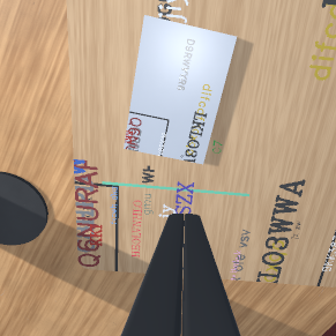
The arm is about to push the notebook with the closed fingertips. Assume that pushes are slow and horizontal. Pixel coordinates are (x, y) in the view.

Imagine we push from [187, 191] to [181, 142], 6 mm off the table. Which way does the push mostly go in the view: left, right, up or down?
up

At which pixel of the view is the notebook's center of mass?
[176, 95]

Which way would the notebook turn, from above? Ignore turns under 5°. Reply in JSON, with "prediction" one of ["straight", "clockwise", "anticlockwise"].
{"prediction": "straight"}
